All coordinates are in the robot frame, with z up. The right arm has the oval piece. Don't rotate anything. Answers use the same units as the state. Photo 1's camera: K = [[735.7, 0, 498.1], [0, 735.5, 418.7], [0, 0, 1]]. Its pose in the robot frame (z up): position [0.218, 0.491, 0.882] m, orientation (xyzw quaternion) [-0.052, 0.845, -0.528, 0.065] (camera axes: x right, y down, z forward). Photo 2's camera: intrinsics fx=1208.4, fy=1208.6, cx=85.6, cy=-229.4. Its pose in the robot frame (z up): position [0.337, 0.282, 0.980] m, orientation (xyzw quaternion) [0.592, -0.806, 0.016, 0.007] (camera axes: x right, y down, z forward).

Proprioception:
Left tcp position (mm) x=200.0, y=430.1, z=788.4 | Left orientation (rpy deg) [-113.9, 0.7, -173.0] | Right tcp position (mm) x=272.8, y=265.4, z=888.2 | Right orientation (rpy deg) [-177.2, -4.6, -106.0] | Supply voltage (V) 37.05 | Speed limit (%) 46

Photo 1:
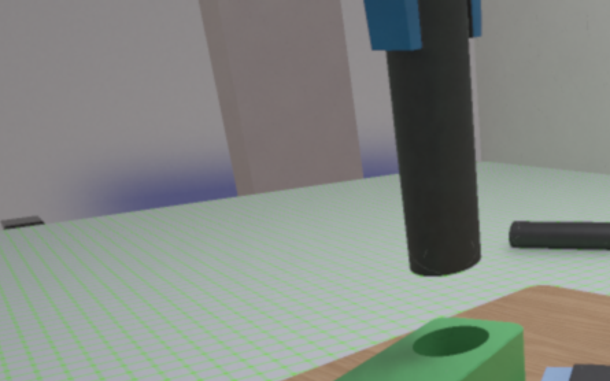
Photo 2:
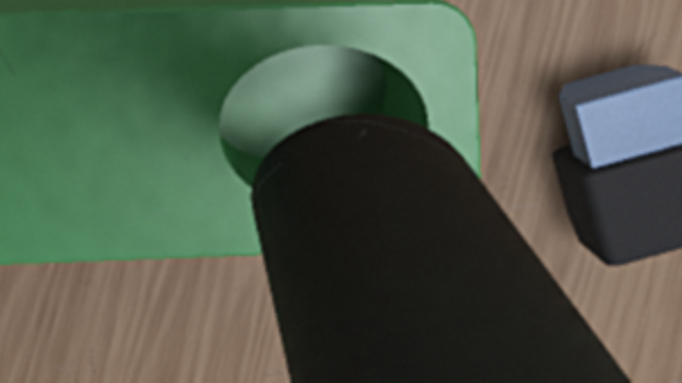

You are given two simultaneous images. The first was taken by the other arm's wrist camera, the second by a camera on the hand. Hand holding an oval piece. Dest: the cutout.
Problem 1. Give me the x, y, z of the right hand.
x=272.8, y=265.4, z=888.2
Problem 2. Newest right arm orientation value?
[-177.2, -4.6, -106.0]
